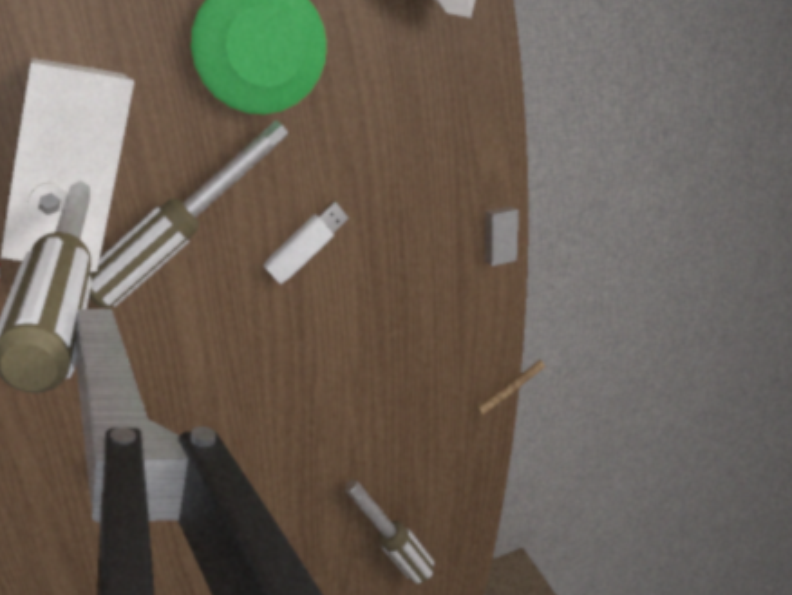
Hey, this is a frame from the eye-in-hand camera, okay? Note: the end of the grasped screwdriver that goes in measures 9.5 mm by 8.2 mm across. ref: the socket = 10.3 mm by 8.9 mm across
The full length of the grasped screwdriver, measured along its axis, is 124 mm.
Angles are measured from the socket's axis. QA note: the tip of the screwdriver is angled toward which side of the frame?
Right
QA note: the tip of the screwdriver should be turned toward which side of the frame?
Left
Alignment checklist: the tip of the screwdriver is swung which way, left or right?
right
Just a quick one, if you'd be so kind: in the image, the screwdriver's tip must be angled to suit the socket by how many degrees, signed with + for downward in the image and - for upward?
+7°
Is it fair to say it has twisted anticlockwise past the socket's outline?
Yes
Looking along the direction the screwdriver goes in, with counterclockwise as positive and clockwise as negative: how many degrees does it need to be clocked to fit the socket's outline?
-9°
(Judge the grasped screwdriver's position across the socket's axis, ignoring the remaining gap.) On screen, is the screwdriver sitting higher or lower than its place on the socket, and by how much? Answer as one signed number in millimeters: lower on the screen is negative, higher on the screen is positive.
+8.1 mm
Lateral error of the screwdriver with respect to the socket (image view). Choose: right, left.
Right
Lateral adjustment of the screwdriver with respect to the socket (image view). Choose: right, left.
Left
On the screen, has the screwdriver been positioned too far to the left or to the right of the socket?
It has been positioned too far to the right.
